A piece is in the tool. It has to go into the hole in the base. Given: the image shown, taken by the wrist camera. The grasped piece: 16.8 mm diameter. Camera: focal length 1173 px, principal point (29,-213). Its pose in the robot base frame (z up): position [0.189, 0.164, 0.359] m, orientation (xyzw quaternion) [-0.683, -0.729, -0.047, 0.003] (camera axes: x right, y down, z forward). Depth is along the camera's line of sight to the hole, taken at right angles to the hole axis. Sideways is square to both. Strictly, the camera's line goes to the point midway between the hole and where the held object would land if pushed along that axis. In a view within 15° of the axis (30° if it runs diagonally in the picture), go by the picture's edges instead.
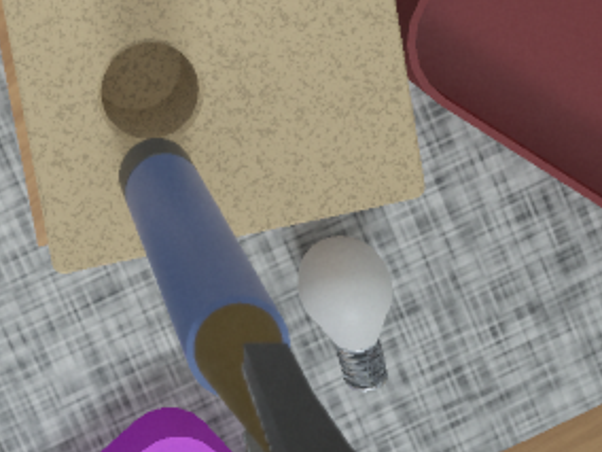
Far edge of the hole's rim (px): (171,135)

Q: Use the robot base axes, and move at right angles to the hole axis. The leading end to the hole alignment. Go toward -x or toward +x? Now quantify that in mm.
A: 16.8 mm -x
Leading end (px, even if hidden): (155,173)

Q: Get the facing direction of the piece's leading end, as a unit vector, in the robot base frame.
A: [0.02, 0.00, -1.00]

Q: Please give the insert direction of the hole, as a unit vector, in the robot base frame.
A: [0.00, 0.00, -1.00]
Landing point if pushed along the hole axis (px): (151,165)

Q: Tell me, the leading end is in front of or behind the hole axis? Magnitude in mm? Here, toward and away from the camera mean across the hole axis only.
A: 15.3 mm behind

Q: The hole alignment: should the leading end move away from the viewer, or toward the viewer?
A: Toward
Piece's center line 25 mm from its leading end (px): (177,219)

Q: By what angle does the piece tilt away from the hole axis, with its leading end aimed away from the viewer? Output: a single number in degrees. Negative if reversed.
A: +1

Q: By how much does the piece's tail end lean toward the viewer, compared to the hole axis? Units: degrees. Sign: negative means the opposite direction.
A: +1
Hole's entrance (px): (150,92)
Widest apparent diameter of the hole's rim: 99 px
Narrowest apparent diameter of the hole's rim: 96 px
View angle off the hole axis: 21°

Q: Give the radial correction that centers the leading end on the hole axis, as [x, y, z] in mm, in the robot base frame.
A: [-16.8, -1.4, 0.0]
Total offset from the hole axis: 16.8 mm
